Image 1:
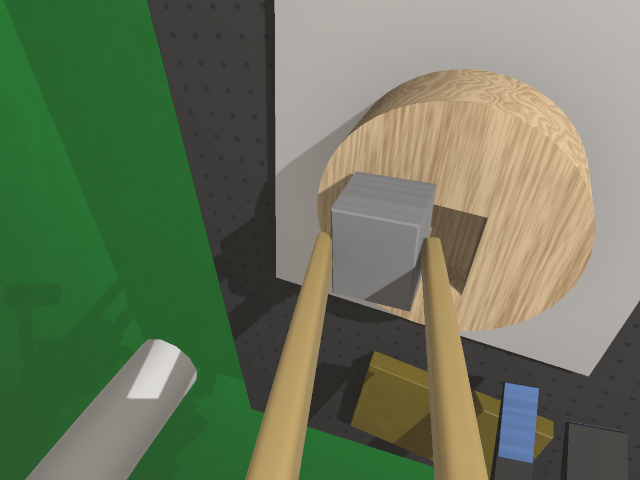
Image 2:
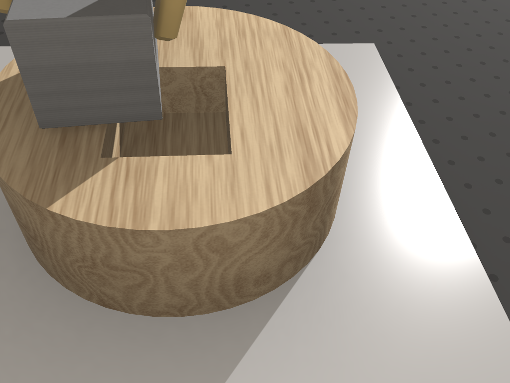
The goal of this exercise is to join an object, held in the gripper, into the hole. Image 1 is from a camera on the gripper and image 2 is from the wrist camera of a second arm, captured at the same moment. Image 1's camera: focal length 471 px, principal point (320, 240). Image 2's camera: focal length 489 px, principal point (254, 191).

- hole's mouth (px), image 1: (433, 248)
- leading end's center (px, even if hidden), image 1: (392, 219)
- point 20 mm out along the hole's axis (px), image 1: (424, 277)
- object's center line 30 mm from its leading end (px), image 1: (372, 262)
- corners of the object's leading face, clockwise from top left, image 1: (358, 172), (434, 184), (424, 263), (356, 249)
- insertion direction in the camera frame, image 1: [0.37, -0.56, 0.74]
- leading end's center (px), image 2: (105, 83)
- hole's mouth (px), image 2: (169, 106)
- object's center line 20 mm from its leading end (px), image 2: (91, 19)
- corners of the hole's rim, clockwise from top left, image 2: (118, 67), (225, 66), (231, 154), (100, 157)
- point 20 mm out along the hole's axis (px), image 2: (163, 44)
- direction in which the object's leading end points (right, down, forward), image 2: [-0.04, 0.69, 0.72]
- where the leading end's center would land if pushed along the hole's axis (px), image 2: (106, 88)
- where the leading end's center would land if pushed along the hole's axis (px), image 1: (393, 217)
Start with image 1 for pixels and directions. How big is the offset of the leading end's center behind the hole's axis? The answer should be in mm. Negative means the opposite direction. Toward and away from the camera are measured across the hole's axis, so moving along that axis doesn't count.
-7.6
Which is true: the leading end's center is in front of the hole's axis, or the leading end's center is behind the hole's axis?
in front
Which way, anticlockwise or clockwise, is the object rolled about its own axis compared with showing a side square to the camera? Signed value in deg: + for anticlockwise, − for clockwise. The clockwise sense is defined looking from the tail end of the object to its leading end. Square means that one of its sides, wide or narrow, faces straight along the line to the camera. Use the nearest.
17
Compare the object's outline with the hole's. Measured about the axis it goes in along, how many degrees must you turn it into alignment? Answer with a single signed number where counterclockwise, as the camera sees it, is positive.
-5 degrees
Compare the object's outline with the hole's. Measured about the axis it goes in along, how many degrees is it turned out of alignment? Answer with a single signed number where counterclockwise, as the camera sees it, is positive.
+5 degrees
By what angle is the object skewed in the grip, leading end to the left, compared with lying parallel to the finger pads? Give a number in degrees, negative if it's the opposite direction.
-14
